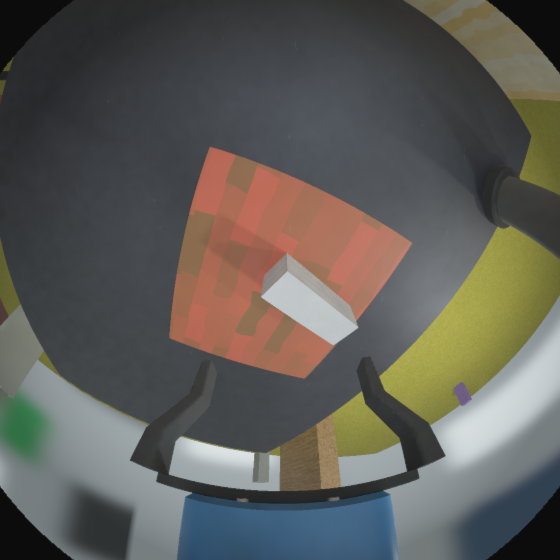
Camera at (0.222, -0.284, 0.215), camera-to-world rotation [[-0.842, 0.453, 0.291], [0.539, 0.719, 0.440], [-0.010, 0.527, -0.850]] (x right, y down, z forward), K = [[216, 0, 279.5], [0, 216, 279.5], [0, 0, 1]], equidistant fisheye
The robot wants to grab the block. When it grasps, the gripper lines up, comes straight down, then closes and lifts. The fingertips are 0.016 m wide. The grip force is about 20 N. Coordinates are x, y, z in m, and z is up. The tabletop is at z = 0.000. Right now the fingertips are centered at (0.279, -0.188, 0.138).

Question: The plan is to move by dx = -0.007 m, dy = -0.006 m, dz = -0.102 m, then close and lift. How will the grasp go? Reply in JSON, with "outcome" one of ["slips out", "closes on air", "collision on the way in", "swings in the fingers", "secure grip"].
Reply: {"outcome": "slips out"}

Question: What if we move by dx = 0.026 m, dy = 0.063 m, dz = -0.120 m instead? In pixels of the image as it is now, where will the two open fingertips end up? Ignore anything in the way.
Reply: (257, 319) and (330, 317)

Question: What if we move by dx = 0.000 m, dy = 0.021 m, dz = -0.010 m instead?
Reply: (238, 371) and (364, 367)

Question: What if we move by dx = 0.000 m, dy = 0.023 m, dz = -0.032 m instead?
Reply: (243, 349) and (357, 346)

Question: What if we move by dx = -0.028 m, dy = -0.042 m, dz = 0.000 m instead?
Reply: (197, 306) and (384, 302)

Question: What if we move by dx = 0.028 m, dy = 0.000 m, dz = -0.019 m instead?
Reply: (195, 355) and (316, 357)

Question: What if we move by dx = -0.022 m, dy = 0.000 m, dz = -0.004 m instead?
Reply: (242, 353) and (389, 346)

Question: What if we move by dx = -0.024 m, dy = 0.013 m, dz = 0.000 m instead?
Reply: (257, 368) and (397, 358)
